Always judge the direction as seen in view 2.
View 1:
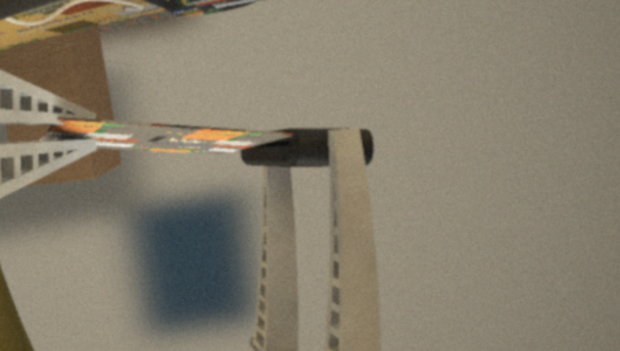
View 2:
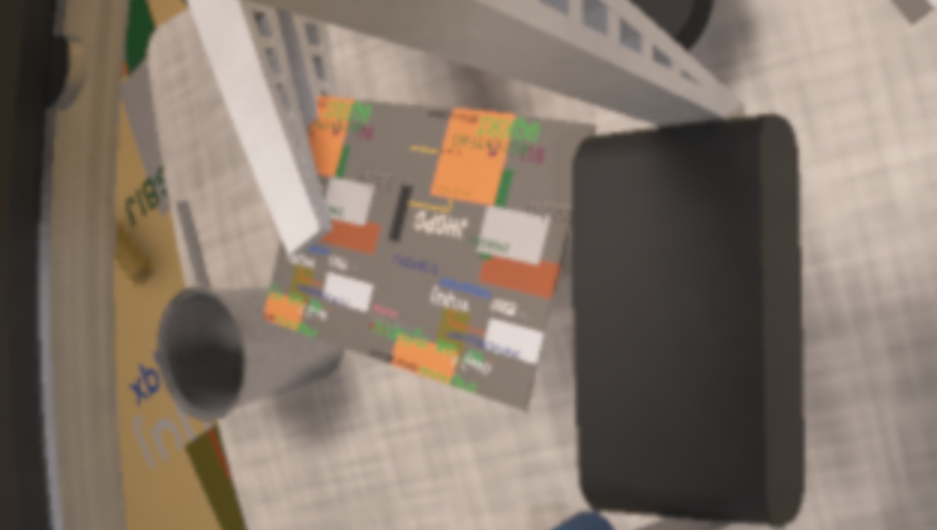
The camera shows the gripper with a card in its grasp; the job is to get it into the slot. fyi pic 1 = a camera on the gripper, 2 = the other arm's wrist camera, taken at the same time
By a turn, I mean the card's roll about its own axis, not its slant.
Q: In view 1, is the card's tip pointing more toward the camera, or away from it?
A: away

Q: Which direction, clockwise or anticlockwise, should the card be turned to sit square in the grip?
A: anticlockwise

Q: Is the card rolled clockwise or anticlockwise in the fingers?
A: clockwise
